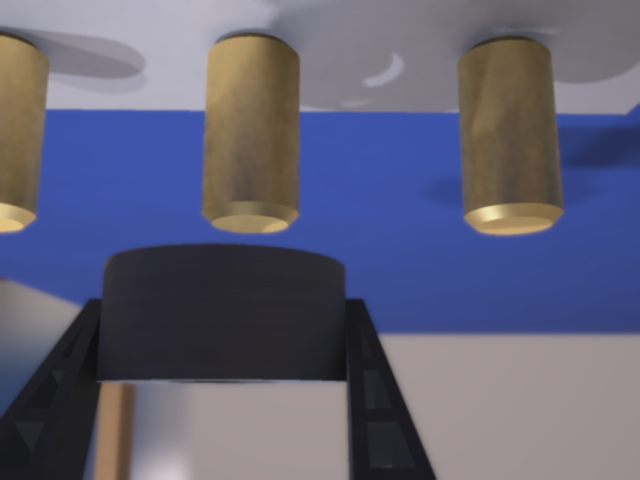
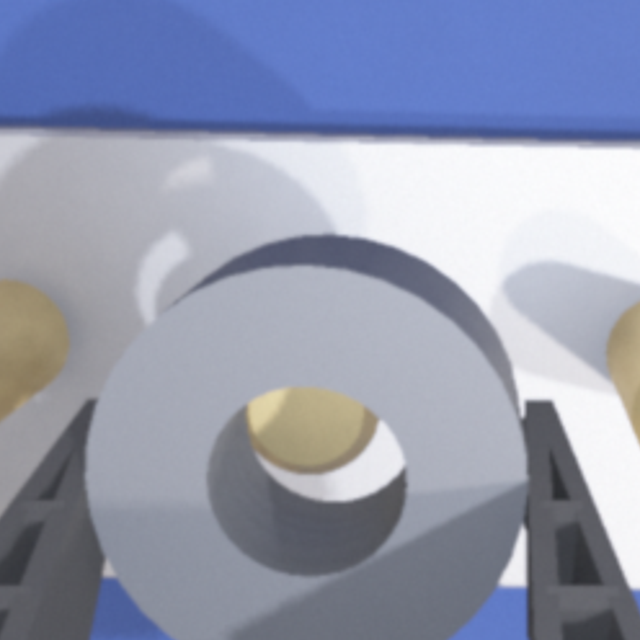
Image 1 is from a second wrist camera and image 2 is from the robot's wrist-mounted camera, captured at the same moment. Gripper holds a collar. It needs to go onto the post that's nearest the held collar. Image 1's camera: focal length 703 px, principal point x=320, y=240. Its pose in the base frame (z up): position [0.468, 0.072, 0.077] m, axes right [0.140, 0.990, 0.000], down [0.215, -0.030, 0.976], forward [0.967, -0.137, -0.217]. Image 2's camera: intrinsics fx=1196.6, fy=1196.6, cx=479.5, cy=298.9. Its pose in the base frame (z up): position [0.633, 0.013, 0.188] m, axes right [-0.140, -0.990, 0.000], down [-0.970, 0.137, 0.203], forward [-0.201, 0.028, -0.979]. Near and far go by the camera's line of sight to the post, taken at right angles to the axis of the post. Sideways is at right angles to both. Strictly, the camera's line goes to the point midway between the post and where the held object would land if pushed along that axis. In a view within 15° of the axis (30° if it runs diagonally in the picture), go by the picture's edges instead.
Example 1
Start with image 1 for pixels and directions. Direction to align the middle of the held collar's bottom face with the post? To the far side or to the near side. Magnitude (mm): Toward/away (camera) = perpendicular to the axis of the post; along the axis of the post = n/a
1.9 mm to the near side

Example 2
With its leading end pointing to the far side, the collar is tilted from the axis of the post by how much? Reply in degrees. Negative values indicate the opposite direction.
0

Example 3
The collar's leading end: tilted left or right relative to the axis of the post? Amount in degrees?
0°
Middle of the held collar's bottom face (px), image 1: x=227, y=267
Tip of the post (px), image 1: x=250, y=224
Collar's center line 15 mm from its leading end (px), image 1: x=225, y=348
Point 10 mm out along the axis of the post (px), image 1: x=248, y=277
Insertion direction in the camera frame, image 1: [0.00, -0.98, 0.22]
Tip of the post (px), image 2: x=306, y=411
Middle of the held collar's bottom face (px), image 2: x=332, y=420
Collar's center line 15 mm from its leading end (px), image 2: x=315, y=463
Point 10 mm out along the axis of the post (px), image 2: x=294, y=436
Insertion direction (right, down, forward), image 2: [0.00, -0.20, 0.98]
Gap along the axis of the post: 8.0 mm
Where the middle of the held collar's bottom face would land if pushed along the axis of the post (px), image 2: x=340, y=400
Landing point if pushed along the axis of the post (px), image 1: x=228, y=226

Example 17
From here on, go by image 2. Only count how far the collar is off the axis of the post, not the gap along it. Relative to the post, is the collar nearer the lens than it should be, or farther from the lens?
Nearer

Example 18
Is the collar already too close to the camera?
Yes
